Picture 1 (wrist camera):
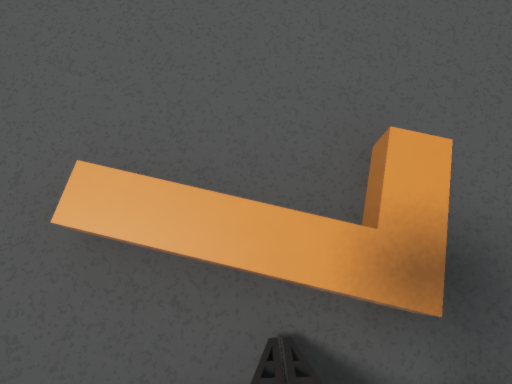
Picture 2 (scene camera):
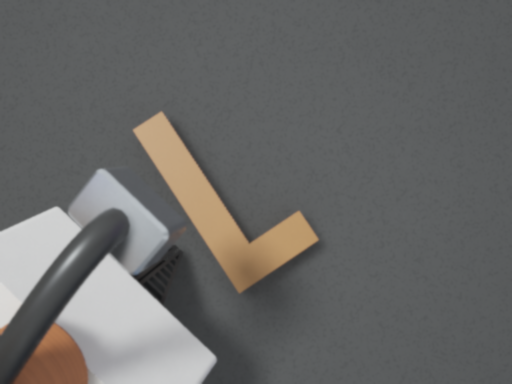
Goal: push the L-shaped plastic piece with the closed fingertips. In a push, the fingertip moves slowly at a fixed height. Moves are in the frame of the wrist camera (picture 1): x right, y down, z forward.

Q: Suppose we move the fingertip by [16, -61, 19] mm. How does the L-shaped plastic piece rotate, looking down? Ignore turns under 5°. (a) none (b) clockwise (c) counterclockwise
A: c
